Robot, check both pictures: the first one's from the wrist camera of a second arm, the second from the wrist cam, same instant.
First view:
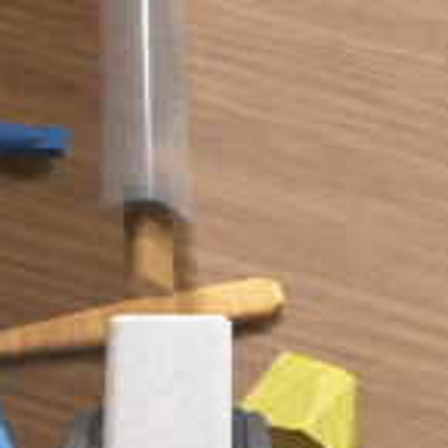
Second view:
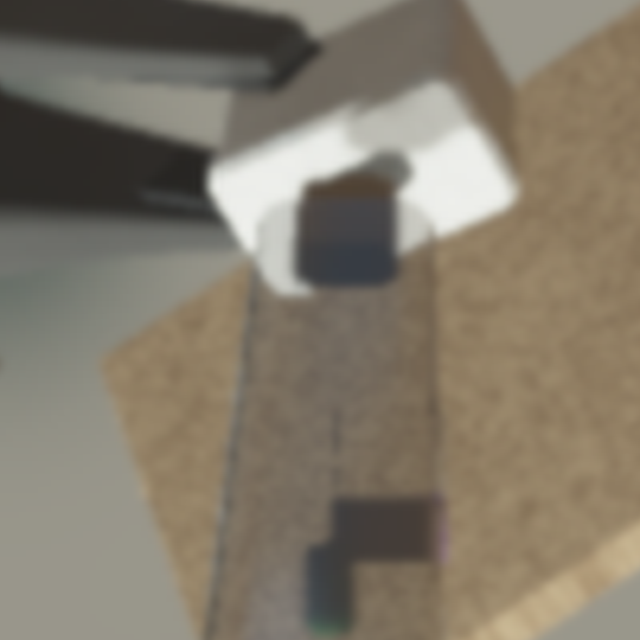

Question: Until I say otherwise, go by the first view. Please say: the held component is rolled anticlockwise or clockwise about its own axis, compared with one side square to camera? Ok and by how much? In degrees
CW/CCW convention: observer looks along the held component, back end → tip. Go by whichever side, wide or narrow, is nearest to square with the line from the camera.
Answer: Clockwise, 29 degrees
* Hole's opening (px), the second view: (366, 182)
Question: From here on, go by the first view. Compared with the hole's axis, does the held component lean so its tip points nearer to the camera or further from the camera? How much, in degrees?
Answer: Nearer, 4 degrees
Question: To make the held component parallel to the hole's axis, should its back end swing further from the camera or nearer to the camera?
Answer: Nearer
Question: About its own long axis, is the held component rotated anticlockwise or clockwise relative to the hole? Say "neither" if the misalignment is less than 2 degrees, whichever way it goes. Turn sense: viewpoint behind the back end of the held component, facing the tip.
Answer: Clockwise
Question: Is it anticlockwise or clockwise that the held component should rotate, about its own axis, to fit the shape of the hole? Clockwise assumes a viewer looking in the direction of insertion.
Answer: Anticlockwise
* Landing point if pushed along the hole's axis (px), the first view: (148, 337)
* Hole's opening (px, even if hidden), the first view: (169, 337)
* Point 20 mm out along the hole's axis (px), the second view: (351, 325)
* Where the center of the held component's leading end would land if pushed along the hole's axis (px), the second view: (352, 158)
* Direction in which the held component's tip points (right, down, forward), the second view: [0.01, -0.26, 0.97]
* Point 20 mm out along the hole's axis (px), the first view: (172, 171)
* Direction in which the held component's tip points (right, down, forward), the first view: [0.06, 0.83, -0.55]
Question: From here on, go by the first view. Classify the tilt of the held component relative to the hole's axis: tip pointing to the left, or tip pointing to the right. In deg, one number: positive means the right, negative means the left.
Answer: 3
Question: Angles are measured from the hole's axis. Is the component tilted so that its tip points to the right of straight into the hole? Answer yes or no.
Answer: yes
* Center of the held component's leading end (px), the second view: (349, 194)
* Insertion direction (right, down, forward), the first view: [0.00, 0.87, -0.49]
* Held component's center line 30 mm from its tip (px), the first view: (143, 65)
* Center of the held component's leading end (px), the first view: (150, 289)
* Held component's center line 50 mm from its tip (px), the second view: (327, 578)
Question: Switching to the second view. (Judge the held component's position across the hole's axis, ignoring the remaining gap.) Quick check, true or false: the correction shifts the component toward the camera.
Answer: False
